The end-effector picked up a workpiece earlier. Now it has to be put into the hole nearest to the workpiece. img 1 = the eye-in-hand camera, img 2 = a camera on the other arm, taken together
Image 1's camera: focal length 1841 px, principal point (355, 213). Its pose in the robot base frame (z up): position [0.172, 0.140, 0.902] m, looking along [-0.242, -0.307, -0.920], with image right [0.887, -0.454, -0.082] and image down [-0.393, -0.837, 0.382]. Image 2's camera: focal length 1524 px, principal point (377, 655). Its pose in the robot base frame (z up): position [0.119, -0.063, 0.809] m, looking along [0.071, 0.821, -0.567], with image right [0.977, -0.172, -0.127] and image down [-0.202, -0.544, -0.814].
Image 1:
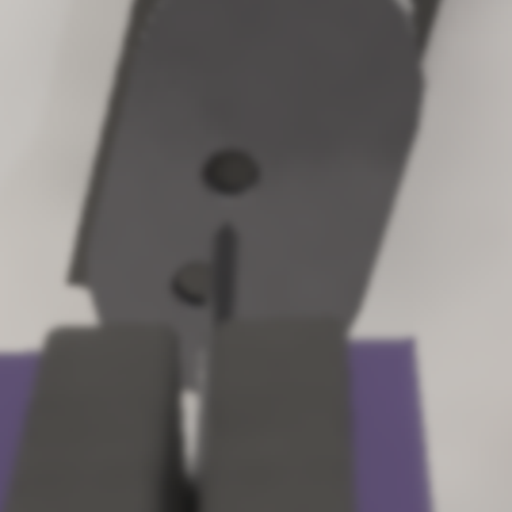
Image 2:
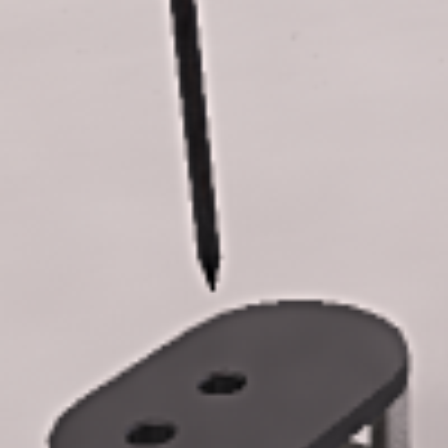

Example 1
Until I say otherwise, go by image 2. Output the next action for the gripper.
It's lined up and straight, so guide it straight in.

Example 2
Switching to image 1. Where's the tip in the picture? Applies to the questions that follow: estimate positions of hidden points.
(227, 223)

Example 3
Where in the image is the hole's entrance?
(230, 175)

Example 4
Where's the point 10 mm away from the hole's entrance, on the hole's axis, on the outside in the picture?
(226, 218)

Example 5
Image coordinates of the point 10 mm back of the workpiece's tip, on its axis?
(223, 271)

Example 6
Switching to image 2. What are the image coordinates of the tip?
(212, 290)

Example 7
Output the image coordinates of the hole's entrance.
(221, 382)

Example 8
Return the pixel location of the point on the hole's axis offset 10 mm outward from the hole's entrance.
(212, 298)

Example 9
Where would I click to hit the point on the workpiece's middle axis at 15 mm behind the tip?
(198, 150)

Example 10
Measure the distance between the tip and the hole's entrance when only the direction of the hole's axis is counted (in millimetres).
11.0

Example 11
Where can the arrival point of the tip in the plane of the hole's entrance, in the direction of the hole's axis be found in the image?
(222, 382)

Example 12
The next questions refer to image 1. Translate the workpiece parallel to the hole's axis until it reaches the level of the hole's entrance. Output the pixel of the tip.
(231, 175)
